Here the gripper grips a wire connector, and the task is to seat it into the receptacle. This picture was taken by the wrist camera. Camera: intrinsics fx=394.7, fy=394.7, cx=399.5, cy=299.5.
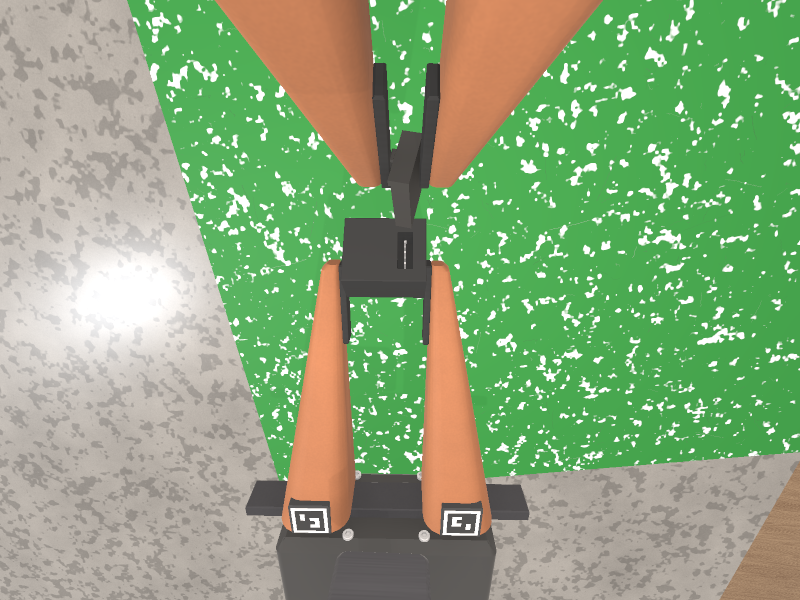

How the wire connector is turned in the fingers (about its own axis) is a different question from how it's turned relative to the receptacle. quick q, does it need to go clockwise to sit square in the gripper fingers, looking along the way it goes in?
no

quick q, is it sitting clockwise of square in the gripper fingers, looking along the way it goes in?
yes

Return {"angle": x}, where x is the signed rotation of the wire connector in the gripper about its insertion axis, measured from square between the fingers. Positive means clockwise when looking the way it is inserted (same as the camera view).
{"angle": 12.7}

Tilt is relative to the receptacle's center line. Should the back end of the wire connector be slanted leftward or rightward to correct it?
It should be slanted rightward.

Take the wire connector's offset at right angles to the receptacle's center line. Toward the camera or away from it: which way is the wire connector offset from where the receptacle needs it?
Away

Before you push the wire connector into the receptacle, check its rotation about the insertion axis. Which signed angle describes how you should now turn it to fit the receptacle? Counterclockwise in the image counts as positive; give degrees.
+12.7°

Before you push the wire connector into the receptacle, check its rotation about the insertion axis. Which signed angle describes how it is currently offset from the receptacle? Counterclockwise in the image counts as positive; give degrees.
-12.7°

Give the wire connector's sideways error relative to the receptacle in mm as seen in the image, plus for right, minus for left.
+1 mm

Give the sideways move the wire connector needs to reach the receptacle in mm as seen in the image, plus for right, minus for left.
-1 mm

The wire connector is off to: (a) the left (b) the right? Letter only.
b
